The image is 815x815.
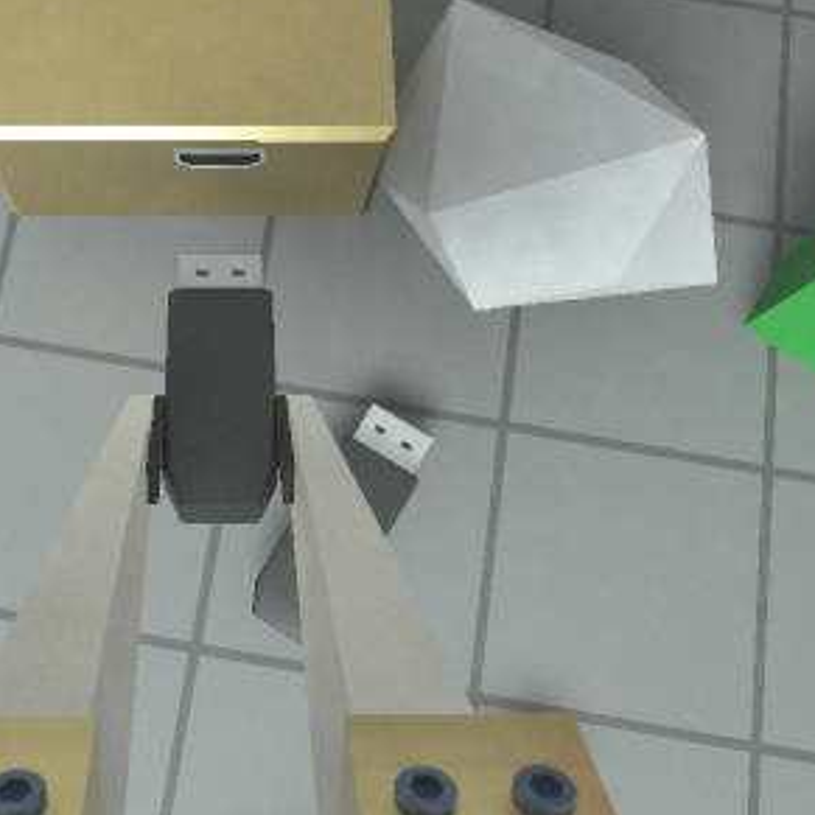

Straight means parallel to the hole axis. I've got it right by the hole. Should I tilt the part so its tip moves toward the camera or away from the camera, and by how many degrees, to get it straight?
Tip toward the camera, 18°

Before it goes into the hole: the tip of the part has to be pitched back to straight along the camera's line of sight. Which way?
Toward the lens
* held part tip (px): [220, 262]
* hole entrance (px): [219, 158]
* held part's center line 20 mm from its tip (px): [220, 356]
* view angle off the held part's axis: 50 degrees

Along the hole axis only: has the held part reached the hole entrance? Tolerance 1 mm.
no
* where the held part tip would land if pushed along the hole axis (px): [220, 158]
